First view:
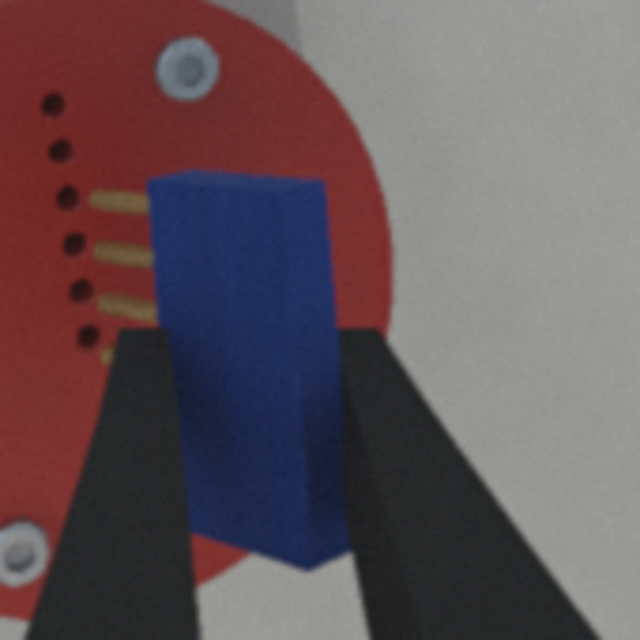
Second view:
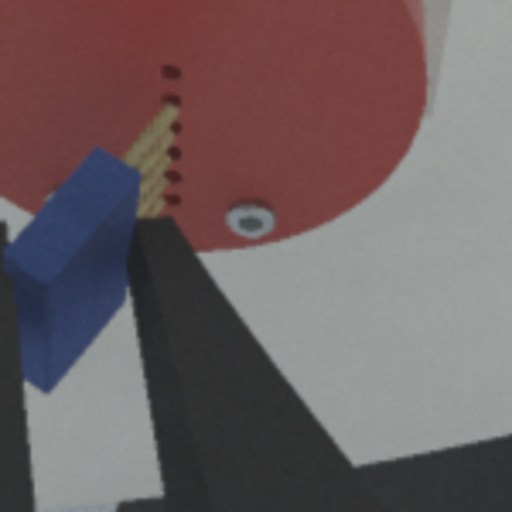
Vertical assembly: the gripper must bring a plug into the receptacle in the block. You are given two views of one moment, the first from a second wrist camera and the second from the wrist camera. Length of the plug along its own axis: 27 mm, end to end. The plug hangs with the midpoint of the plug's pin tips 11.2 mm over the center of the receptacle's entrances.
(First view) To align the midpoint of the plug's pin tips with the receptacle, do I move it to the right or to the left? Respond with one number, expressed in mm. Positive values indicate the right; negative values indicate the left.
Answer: -0.6
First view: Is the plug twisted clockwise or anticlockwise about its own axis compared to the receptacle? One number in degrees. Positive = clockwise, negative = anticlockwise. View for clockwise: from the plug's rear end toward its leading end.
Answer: 8
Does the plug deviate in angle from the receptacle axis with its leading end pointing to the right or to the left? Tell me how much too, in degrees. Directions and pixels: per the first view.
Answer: left, 25°
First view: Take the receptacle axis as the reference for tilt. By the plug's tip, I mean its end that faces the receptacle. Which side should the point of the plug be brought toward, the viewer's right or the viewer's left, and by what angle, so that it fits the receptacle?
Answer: The viewer's right, 25°
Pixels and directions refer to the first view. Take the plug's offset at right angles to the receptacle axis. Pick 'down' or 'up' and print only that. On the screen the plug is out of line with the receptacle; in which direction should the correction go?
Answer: up
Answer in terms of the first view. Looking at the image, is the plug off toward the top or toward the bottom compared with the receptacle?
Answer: It's off toward the bottom of the image.
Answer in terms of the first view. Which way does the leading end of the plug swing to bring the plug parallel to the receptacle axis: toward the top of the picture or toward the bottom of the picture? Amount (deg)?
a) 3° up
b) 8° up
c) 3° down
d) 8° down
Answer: b
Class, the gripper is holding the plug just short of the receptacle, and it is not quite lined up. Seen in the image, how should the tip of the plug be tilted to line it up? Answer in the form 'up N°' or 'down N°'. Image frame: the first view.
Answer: up 8°
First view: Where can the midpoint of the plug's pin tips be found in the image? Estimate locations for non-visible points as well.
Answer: (106, 328)
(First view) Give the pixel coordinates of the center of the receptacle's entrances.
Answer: (72, 222)
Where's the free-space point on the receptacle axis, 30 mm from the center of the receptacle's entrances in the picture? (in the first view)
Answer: (162, 320)
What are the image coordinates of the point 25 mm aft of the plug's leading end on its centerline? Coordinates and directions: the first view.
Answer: (299, 368)
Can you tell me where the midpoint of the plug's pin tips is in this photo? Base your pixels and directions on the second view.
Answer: (163, 168)
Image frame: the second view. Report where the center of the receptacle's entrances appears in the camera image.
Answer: (171, 141)
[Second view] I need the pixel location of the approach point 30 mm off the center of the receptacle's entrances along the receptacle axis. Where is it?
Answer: (136, 329)
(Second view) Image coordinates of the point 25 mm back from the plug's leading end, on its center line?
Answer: (38, 317)
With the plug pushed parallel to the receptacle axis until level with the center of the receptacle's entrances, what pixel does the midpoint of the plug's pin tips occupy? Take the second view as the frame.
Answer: (174, 103)
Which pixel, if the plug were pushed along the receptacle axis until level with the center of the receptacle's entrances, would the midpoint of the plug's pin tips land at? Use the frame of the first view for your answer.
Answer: (77, 292)
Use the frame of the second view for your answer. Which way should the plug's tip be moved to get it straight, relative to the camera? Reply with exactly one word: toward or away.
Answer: away
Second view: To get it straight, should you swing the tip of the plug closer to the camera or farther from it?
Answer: farther
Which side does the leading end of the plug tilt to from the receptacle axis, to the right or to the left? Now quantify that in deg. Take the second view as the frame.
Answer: right, 25°
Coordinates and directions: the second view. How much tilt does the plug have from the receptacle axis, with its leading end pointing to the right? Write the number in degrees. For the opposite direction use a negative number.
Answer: 25
